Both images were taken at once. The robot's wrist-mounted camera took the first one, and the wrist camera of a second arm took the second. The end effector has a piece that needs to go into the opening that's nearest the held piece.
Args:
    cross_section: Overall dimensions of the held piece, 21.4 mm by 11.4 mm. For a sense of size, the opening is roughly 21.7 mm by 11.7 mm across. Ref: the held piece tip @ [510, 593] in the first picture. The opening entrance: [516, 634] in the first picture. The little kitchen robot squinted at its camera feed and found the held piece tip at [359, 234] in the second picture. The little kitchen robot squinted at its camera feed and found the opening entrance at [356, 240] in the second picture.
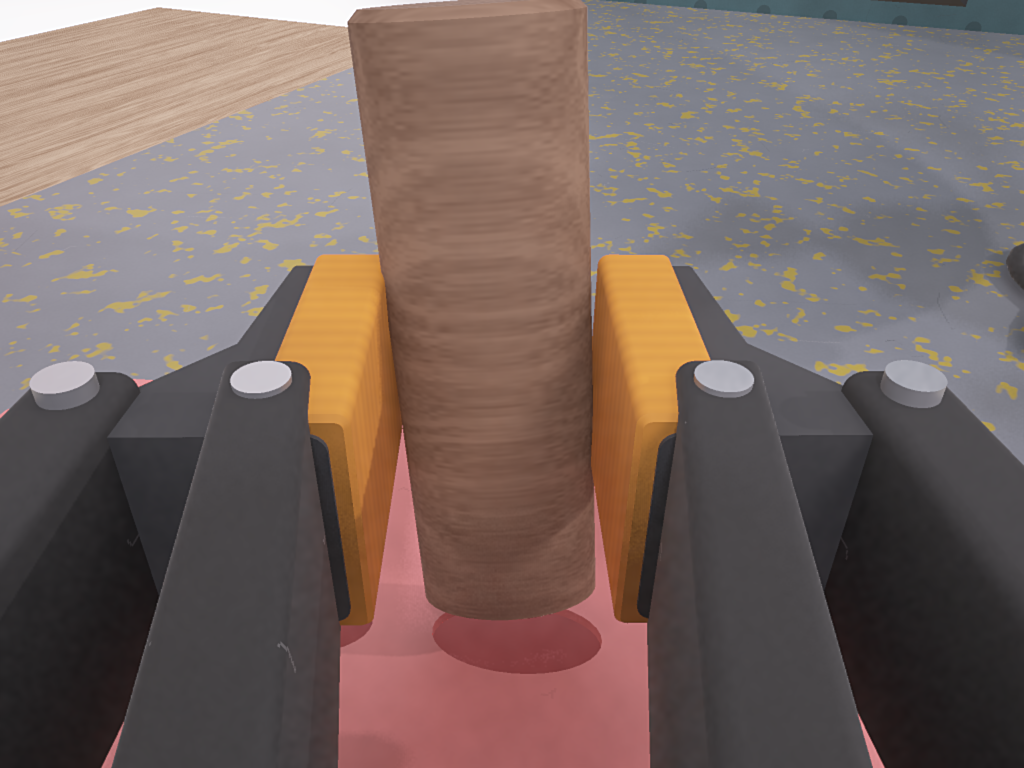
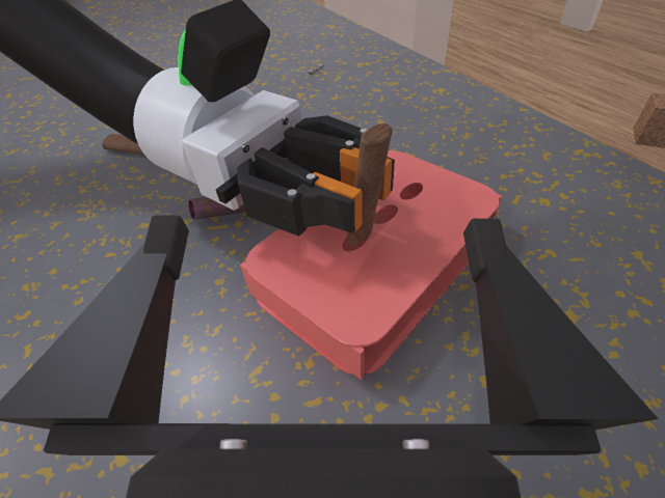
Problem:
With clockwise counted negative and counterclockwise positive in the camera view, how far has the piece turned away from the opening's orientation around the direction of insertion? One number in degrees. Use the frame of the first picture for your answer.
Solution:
+6°
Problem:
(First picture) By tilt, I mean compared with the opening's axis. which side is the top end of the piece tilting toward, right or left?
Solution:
left
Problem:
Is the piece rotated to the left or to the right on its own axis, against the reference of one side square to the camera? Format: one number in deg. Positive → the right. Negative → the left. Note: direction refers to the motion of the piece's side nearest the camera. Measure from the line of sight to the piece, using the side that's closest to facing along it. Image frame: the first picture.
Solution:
-2
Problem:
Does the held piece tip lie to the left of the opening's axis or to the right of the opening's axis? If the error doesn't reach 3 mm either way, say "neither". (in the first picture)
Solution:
neither
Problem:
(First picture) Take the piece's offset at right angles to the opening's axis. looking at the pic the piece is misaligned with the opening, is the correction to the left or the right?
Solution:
to the right
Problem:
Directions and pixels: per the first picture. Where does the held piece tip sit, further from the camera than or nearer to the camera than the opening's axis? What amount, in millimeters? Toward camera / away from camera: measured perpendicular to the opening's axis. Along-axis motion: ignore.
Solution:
further, 2 mm
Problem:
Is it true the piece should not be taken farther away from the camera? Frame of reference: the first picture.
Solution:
Yes
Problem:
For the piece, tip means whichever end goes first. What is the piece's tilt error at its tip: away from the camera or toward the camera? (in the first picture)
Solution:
The tip is off by 6° toward the camera.
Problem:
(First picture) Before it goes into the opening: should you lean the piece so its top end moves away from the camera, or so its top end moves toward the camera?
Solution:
toward
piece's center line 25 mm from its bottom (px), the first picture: [497, 421]
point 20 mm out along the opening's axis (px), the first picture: [518, 518]
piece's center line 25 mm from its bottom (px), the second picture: [365, 202]
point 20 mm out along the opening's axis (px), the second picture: [355, 215]
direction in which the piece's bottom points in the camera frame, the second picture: [-0.07, 0.68, 0.73]
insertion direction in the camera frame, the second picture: [0.06, 0.68, 0.73]
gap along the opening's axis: 5 mm
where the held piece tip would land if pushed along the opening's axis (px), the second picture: [359, 240]
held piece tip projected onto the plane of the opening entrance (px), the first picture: [510, 621]
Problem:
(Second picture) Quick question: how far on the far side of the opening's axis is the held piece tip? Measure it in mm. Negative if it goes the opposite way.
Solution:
-1
